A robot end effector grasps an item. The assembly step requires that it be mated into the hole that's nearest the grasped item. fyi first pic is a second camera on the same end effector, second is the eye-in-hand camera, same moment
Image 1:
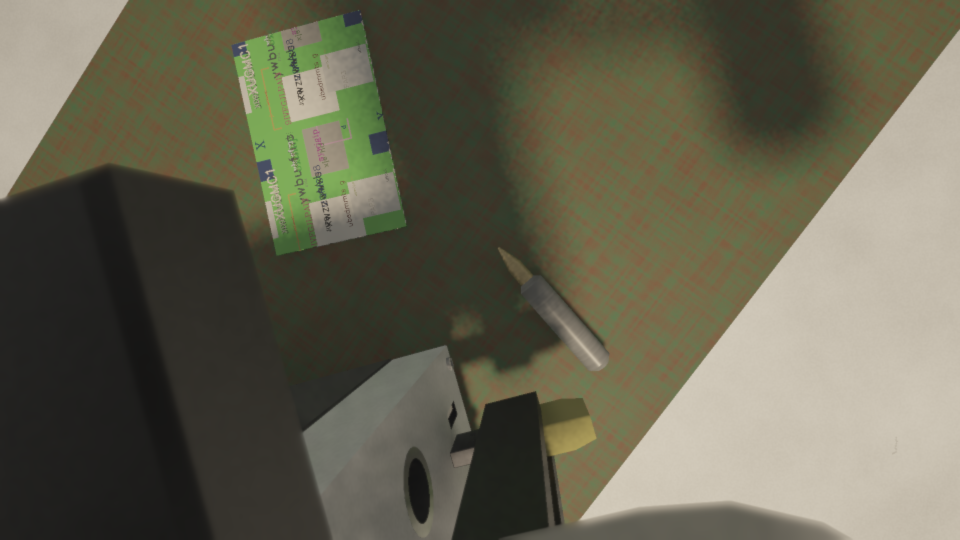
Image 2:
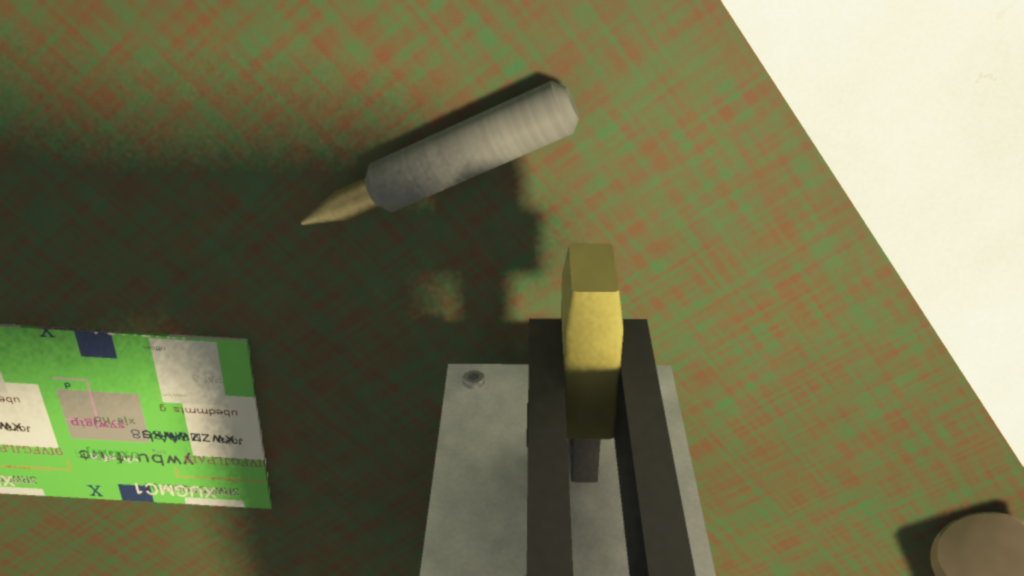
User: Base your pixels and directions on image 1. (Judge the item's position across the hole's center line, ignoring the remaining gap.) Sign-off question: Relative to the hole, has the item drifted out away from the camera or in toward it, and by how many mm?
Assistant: In toward the camera, 5 mm
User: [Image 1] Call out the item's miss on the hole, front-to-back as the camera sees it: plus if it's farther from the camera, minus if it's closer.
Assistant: -5 mm
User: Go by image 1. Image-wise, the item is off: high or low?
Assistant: Low
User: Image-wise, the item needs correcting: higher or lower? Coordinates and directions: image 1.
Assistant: Higher
